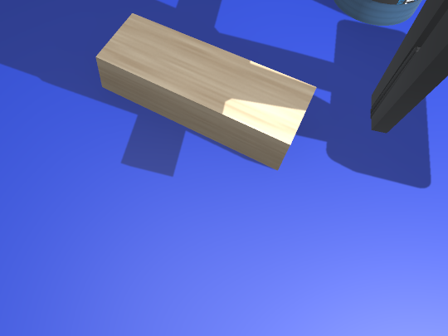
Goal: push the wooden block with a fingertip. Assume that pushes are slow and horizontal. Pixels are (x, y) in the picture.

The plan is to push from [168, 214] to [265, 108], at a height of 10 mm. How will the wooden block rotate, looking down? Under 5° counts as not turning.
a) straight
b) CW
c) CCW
c
